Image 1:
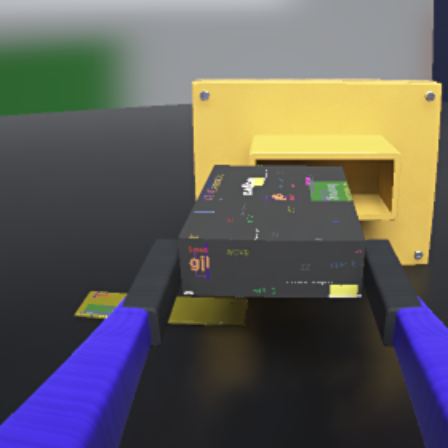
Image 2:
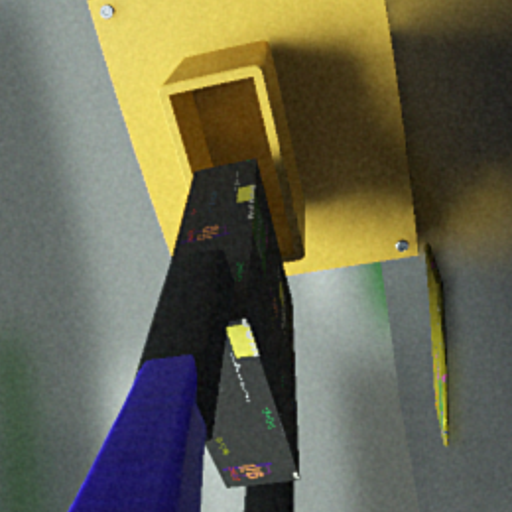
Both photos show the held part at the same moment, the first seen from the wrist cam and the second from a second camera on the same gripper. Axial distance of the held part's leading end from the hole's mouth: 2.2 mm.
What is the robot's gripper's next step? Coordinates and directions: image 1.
Tilt the held part's tail end 2 degrees right, pivoting on its leading end. Move the held part 17.6 mm right and 4.5 mm to the far side. Then push it straight in.
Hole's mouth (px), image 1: (325, 187)
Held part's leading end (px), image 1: (277, 187)
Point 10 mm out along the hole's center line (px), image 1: (327, 196)
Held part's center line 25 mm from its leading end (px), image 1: (275, 212)
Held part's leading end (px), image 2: (246, 239)
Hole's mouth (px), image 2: (235, 178)
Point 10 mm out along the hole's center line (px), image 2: (231, 194)
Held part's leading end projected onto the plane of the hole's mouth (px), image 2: (247, 236)
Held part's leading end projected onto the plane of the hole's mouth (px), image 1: (277, 185)
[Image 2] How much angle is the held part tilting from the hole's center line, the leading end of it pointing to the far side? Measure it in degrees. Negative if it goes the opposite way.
-1
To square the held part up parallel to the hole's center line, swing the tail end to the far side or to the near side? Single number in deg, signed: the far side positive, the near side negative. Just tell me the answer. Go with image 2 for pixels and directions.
-1
